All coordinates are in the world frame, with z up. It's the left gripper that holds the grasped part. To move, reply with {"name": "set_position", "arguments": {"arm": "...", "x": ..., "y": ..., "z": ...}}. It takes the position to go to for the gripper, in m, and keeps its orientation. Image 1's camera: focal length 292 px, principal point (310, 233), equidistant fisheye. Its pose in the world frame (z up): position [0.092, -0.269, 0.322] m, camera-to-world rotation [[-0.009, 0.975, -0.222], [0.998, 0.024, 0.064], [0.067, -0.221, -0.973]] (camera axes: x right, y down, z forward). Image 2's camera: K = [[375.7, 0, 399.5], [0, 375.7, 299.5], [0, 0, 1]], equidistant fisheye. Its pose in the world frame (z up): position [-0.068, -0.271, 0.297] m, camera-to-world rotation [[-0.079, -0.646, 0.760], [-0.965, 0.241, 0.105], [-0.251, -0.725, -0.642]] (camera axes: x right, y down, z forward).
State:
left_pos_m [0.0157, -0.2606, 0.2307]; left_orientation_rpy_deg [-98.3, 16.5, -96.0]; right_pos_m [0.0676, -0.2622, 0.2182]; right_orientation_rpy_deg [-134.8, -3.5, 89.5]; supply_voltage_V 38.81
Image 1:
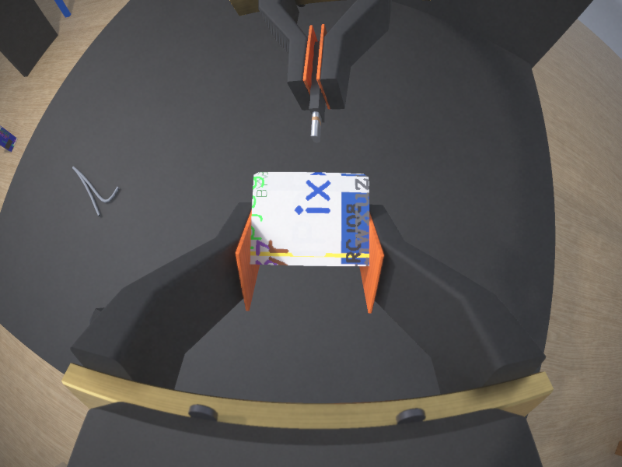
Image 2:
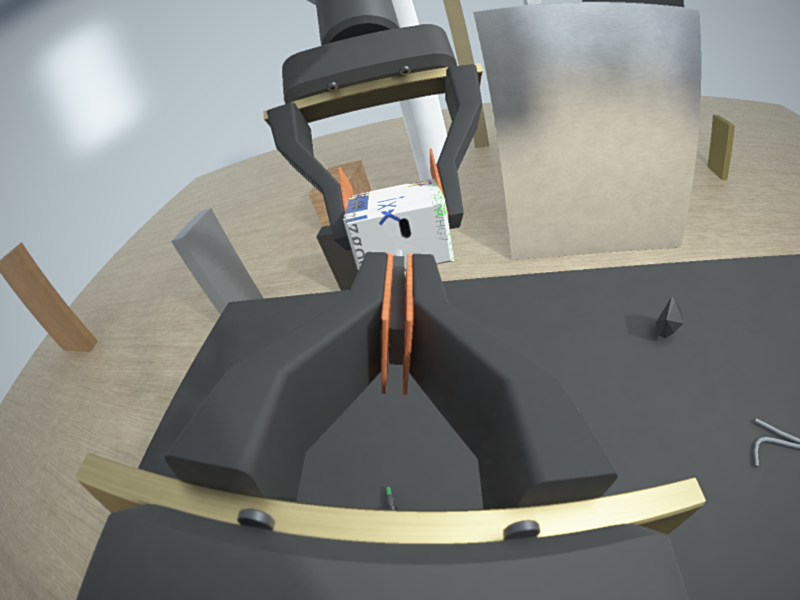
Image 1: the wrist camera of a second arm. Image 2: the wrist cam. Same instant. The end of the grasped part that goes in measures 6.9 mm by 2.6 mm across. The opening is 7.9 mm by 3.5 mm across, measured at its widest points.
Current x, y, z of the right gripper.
[0.0676, -0.2622, 0.2182]
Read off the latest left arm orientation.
[-98.3, 16.5, -96.0]
